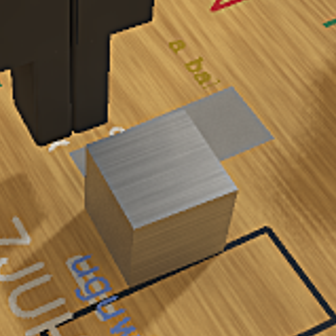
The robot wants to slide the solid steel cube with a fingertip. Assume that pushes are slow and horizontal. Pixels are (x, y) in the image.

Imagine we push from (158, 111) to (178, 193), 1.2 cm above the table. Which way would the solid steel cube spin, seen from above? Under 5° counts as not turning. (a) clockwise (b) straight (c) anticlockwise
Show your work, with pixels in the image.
In the image, it goes mostly down.
The center of mass is at (156, 199). Projected to the push's height, it's at (155, 205).
The push's line passes right of the center of mass.
Pushing down, right of the center of mass, turns it clockwise.
Answer: a
